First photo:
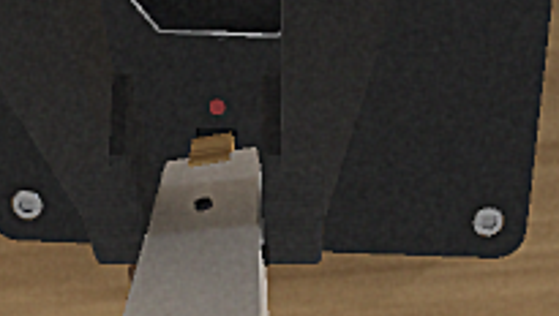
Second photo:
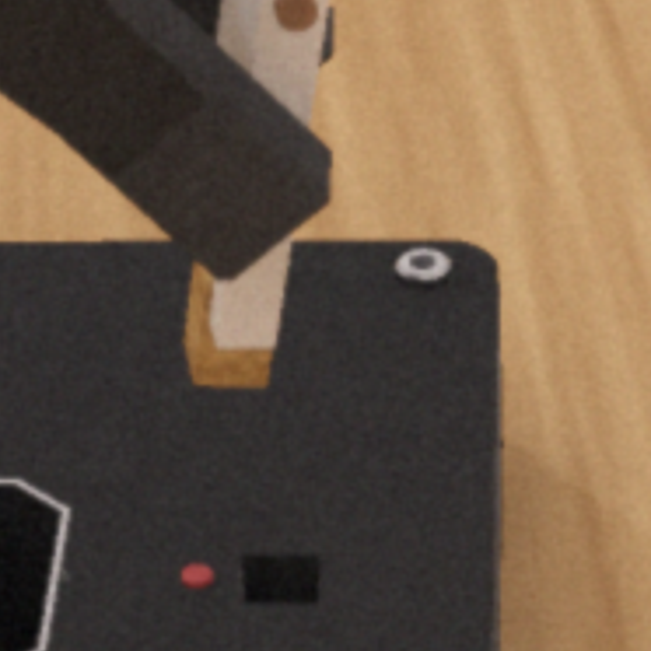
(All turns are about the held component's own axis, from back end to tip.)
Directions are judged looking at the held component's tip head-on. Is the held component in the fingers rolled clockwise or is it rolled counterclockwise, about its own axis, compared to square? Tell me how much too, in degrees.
10° clockwise

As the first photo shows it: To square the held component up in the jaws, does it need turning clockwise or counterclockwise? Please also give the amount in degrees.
10° clockwise

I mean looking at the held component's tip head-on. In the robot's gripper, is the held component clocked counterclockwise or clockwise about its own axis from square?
Clockwise
